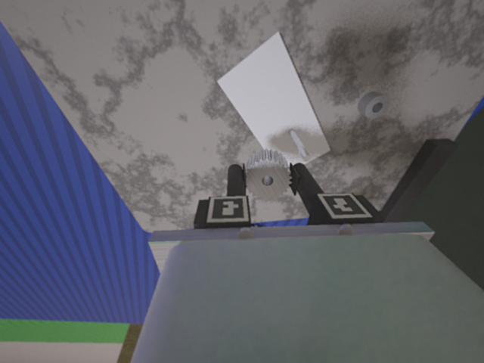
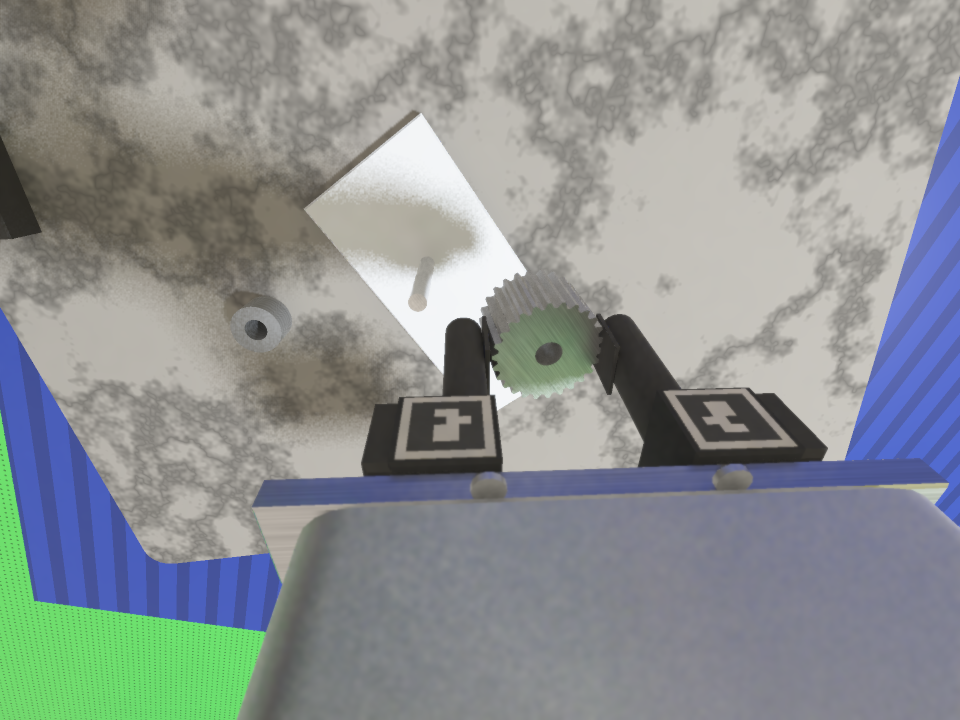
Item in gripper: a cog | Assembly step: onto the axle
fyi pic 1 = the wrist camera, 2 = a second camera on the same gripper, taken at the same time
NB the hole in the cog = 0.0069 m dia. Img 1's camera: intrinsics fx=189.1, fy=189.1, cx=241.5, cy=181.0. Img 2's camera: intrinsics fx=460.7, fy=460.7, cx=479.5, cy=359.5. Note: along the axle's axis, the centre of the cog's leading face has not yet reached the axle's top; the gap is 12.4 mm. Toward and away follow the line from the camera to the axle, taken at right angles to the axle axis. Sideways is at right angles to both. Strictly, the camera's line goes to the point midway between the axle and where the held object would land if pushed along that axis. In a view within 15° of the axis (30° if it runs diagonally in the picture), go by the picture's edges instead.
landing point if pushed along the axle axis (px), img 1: [264, 158]
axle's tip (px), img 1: [306, 158]
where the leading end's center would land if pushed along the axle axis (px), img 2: [523, 302]
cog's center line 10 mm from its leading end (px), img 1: [267, 174]
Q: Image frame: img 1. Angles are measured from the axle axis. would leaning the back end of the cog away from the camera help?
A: yes
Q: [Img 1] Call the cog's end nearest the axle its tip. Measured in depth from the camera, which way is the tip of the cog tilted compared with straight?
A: Away from the camera
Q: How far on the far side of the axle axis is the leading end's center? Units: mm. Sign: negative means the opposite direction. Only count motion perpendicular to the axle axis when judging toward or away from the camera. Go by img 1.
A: -14.9
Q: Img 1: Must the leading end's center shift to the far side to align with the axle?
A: yes
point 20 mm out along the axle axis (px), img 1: [316, 174]
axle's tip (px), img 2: [417, 302]
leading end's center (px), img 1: [266, 168]
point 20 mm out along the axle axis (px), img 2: [411, 327]
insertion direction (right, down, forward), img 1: [-0.04, -0.62, 0.78]
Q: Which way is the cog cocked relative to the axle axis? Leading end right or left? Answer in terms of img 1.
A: right
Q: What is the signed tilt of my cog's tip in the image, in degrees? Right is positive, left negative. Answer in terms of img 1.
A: 2°
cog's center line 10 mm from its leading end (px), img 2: [539, 336]
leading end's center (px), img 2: [529, 317]
